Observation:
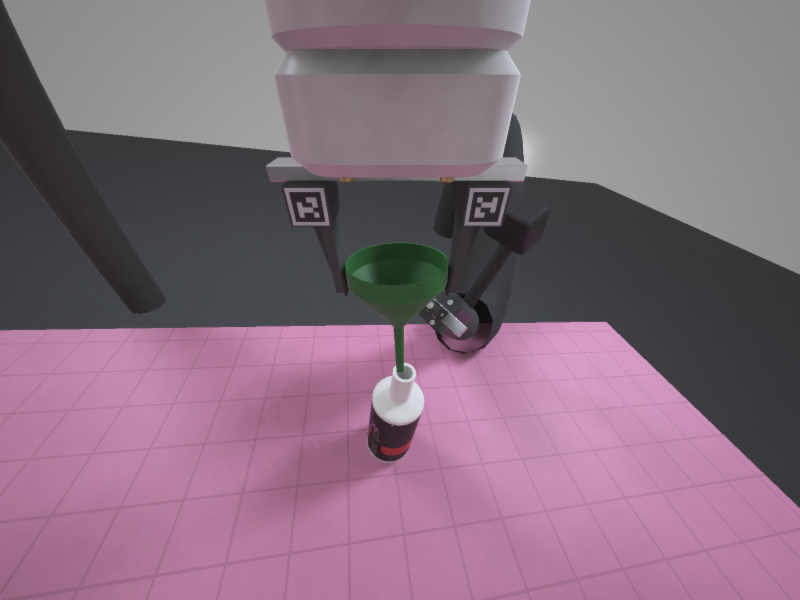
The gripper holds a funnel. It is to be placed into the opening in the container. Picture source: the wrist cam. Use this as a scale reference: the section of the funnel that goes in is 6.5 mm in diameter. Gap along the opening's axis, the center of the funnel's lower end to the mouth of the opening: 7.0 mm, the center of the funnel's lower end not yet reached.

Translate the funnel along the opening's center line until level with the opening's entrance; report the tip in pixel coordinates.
(398, 375)

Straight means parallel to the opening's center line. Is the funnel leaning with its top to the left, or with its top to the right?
Top to the left

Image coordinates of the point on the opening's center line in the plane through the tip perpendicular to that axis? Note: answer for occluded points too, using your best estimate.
(406, 366)

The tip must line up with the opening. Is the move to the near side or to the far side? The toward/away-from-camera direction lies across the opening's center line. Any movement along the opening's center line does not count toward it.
Far side

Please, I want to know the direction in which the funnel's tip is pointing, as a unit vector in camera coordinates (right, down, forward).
[0.03, 0.84, 0.54]

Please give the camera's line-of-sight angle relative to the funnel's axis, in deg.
43.5

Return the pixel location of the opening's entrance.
(404, 372)

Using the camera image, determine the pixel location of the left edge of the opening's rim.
(396, 370)

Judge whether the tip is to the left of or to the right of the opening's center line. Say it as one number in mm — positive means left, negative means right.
3.3

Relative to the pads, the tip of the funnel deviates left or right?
Right

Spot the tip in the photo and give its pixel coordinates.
(400, 369)

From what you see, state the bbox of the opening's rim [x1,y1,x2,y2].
[396, 365, 413, 379]

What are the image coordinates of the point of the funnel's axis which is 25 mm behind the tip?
(399, 341)

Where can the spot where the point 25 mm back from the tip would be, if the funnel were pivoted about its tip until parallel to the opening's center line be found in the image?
(405, 344)

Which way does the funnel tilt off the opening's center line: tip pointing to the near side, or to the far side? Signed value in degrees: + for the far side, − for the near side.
-5.0

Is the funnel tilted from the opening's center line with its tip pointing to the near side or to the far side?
Near side
